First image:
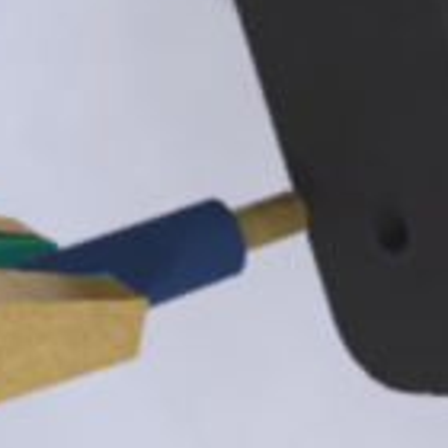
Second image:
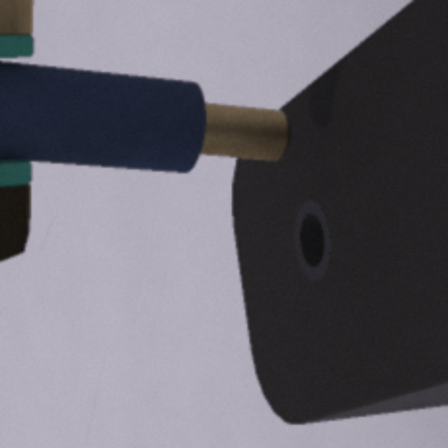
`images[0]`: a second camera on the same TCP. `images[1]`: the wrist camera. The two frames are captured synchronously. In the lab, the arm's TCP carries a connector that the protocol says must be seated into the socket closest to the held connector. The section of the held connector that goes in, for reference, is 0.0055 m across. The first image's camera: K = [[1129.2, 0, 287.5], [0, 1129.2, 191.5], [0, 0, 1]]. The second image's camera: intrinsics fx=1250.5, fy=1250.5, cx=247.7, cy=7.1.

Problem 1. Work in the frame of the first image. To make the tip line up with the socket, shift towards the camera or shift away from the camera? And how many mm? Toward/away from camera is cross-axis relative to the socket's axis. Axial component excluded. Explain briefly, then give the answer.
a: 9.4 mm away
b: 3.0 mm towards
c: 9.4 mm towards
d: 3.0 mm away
The first image: tip at [299, 209], socket at [389, 230]
The second image: tip at [283, 136], socket at [312, 240]
Let g be the gap along the axis, d the offset away from the first image's camera, and s the offset downward in the first image
s ≈ -6.6 mm
In the first image it looks 8.9 mm out along the axis: 0.77 g + 0.64 d + 0.02 s = 8.9
In the second image it looks -11.2 mm across the axis (down is positive): -0.92 d + 0.39 s = -11.2
Solving: g = 3.9 mm, d = 9.4 mm
Answer: c
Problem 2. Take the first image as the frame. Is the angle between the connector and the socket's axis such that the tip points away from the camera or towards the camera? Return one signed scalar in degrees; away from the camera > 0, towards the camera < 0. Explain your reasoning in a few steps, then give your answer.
If it were straight, the connector would be seen about 54° from end-on
It's seen about 59° from end-on
Its rear end leans 59 - 54 = 5° away from the camera, so its tip points towards the camera
Answer: -5
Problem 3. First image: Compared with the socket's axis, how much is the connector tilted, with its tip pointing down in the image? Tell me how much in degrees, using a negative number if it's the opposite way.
3
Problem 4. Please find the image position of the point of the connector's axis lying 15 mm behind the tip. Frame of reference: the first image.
[194, 247]
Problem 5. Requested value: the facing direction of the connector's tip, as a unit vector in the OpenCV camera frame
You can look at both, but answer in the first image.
[0.82, -0.28, 0.50]
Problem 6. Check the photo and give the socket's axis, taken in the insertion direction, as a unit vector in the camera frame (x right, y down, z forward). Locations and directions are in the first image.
[0.75, -0.30, 0.59]
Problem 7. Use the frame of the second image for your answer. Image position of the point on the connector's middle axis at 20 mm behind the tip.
[106, 119]
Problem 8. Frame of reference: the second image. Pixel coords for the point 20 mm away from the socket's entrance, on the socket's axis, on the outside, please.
[139, 251]
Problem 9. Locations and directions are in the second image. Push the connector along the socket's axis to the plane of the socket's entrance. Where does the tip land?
[315, 135]
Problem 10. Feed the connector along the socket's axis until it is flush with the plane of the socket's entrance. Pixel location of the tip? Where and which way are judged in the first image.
[323, 199]
